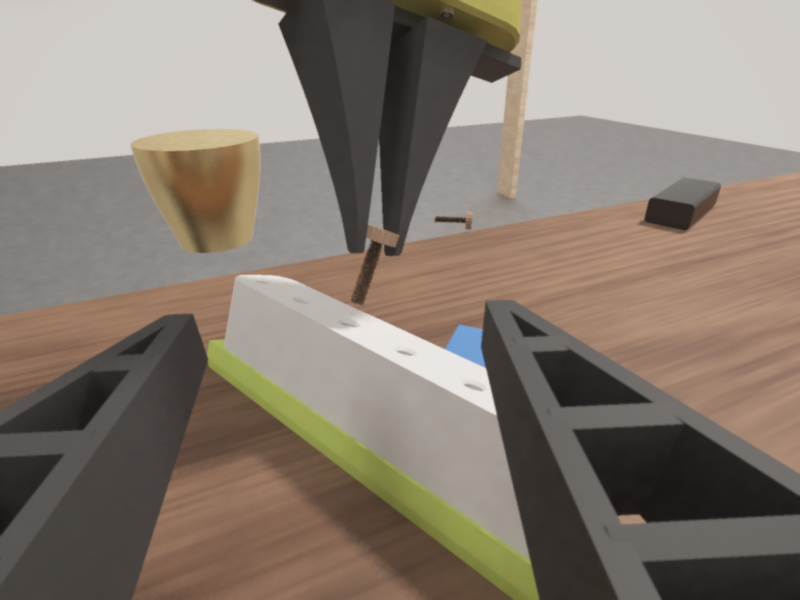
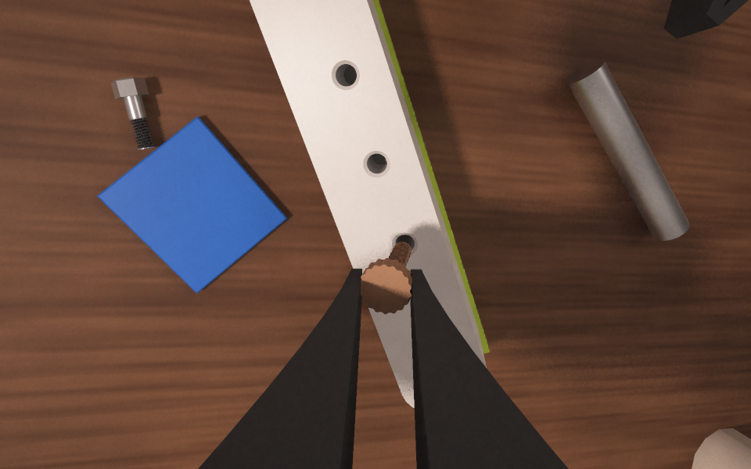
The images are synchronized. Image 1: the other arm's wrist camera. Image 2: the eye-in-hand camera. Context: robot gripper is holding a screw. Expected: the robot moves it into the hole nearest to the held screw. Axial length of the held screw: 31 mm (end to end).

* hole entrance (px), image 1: (349, 323)
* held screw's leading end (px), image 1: (356, 303)
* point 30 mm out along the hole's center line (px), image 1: (365, 250)
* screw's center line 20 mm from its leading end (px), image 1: (372, 255)
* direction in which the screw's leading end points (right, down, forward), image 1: [-0.33, 0.94, 0.13]
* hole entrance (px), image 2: (404, 244)
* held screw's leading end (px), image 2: (402, 249)
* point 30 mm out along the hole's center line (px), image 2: (401, 281)
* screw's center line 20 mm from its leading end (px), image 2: (391, 274)
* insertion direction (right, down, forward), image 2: [0.08, -0.31, 0.95]
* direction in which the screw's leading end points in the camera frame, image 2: [0.20, -0.30, 0.93]
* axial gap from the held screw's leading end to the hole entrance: 8.9 mm
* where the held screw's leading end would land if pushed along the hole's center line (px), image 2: (403, 240)
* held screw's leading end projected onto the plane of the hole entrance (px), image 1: (351, 324)

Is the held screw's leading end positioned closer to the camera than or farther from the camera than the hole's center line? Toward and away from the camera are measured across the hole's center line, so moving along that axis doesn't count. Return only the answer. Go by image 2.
closer

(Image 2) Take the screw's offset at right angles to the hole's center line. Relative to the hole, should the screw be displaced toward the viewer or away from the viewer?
Away from the viewer

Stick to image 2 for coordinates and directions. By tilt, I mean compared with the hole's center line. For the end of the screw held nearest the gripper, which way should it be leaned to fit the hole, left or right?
right

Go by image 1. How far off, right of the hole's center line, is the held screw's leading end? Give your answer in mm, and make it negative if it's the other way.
+1.1

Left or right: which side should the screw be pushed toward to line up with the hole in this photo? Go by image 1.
left

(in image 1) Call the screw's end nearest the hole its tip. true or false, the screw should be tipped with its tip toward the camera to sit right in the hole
false

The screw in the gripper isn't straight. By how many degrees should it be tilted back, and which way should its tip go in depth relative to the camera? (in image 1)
3°, tip away from the camera
